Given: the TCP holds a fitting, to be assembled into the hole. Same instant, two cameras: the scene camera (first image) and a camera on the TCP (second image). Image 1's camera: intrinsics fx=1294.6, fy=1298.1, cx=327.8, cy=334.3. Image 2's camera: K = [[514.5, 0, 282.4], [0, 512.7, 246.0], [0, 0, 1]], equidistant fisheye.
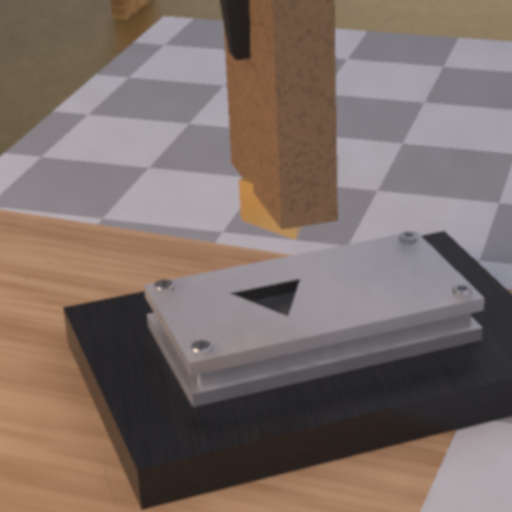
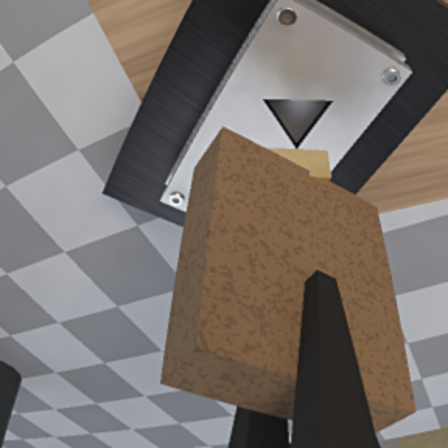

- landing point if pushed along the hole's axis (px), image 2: (288, 123)
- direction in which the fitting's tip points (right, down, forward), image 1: [0.02, 0.87, 0.49]
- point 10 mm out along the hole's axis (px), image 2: (297, 131)
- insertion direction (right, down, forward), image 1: [0.01, 0.85, 0.52]
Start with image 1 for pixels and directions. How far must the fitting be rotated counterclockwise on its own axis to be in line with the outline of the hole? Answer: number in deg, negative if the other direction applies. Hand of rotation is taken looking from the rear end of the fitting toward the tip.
3
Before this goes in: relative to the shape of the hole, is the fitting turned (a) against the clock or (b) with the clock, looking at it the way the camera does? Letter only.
b
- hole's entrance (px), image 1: (272, 295)
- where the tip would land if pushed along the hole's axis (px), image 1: (285, 295)
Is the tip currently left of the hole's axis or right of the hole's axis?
right
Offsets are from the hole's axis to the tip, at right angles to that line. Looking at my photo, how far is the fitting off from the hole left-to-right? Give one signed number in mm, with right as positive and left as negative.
+4.3 mm
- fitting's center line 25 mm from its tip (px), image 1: (280, 151)
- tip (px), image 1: (283, 223)
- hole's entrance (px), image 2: (297, 117)
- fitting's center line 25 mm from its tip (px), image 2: (290, 216)
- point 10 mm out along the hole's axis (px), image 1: (271, 269)
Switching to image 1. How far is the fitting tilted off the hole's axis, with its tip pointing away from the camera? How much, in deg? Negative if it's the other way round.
-2
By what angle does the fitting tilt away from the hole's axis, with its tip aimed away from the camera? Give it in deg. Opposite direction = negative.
-2
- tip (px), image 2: (288, 165)
